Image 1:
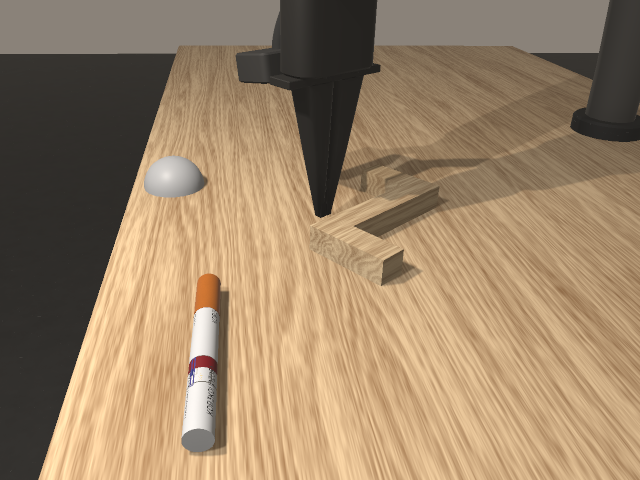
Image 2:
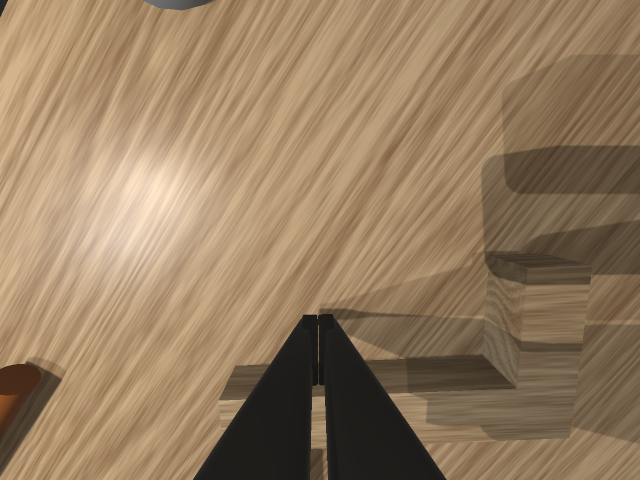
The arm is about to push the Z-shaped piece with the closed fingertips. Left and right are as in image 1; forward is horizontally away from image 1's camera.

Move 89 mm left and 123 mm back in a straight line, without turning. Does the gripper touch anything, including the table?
Yes
